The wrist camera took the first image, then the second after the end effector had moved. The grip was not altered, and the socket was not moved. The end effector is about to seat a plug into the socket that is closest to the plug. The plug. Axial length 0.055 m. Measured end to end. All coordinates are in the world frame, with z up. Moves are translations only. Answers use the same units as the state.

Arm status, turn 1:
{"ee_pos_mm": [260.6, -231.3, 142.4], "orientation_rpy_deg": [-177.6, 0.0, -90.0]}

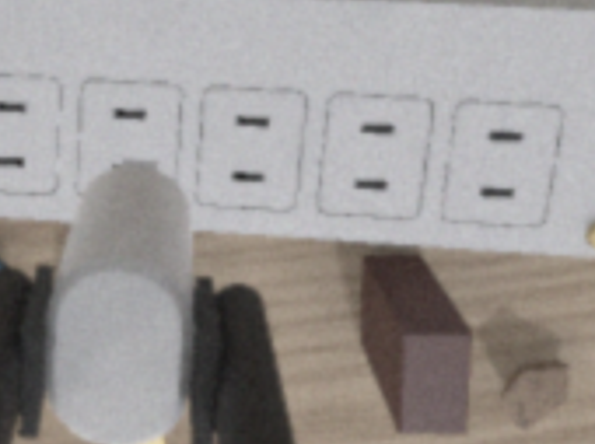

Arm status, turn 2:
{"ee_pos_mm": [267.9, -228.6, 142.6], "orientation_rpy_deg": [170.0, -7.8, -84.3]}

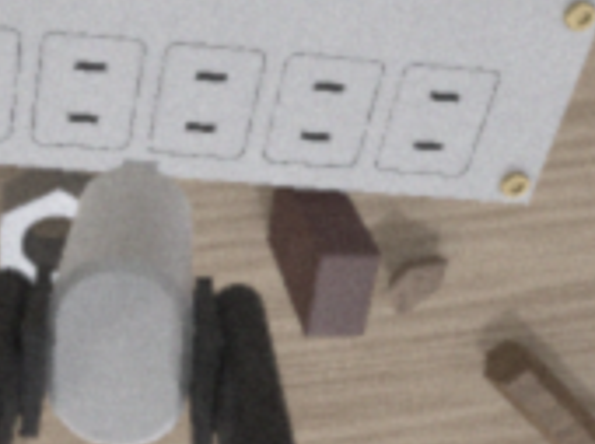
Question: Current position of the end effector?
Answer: [267.9, -228.6, 142.6]
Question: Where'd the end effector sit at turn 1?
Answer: [260.6, -231.3, 142.4]
